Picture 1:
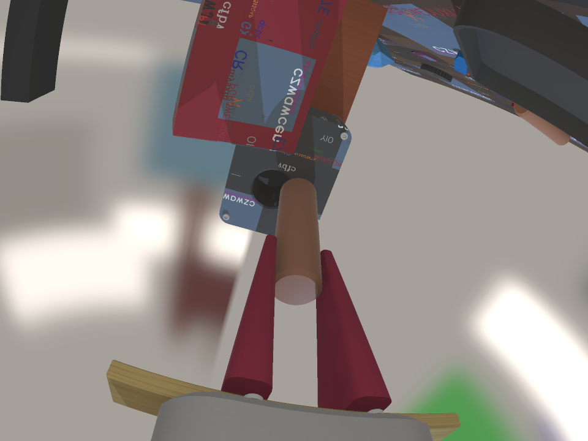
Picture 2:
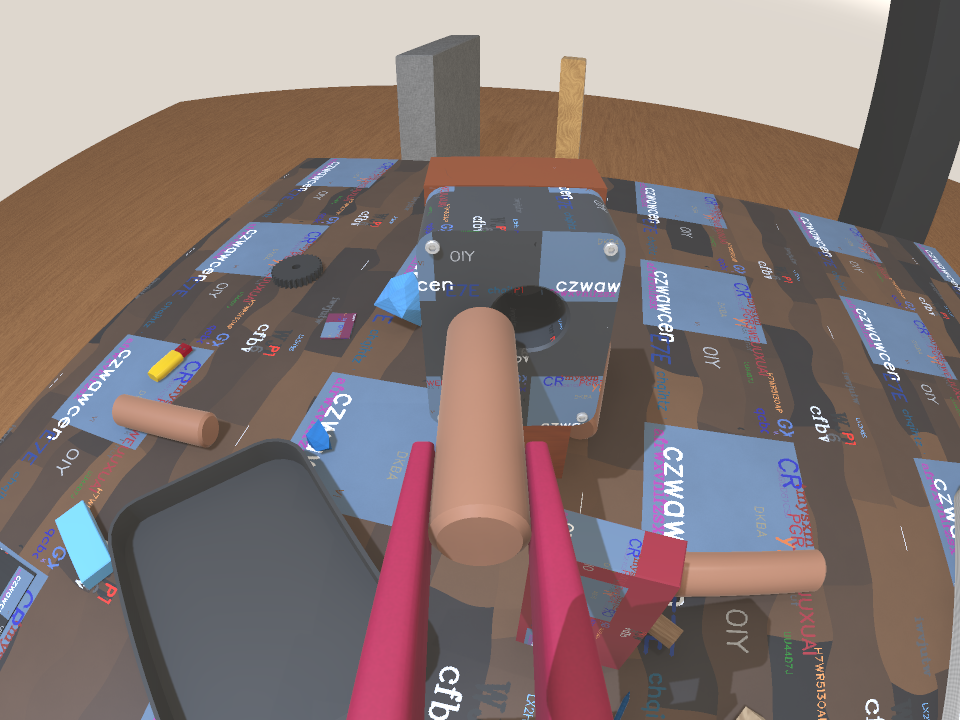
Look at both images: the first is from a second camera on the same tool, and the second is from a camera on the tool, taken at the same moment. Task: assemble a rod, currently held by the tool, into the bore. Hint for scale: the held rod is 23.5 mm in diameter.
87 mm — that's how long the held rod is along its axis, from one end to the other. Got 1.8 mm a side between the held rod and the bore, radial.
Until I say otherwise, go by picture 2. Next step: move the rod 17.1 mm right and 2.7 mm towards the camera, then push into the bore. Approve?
No. Swing the rod's tail end 5° away from the camera, pivoting on its tip. Then make that move, and guide it straight in.
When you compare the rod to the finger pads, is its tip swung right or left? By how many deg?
0°
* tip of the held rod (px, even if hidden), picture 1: (298, 192)
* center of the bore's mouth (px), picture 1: (272, 189)
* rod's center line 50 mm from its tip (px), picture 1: (297, 239)
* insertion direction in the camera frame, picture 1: [0.00, -0.49, 0.87]
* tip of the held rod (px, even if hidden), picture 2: (480, 333)
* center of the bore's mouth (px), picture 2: (529, 320)
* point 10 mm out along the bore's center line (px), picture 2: (531, 338)
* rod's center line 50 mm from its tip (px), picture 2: (480, 431)
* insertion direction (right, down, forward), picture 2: [0.00, -0.65, 0.76]
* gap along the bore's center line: 2.2 mm
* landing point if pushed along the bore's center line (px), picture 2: (480, 329)
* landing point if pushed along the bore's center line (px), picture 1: (298, 191)
